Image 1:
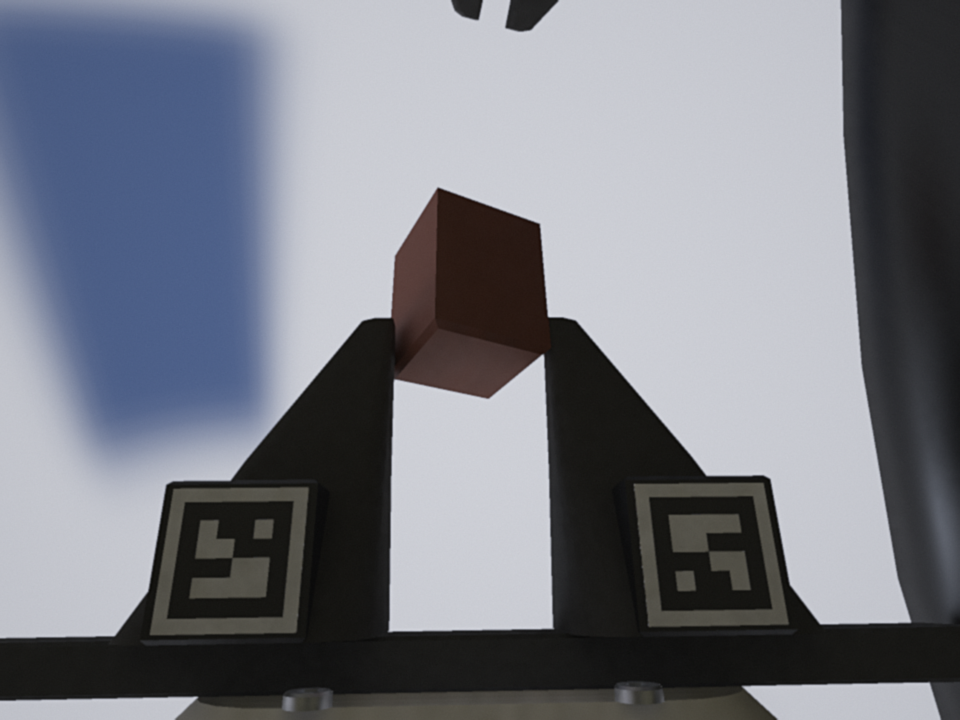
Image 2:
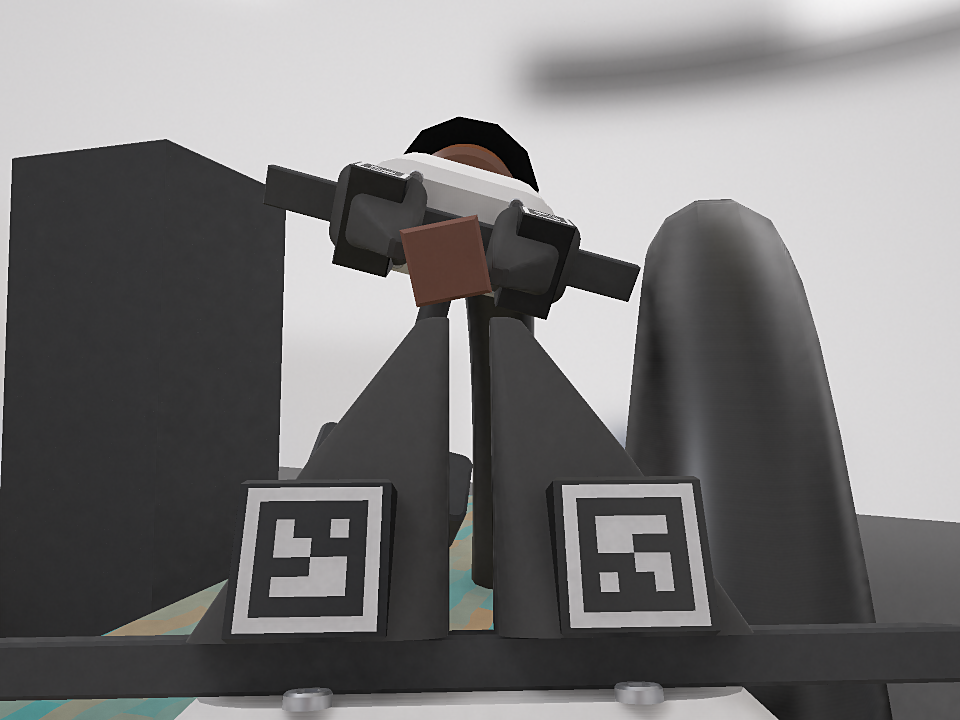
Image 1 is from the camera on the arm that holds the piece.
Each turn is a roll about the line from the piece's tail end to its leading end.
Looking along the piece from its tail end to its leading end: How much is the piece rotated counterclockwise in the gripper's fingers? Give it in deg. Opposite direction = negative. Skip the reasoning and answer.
-26
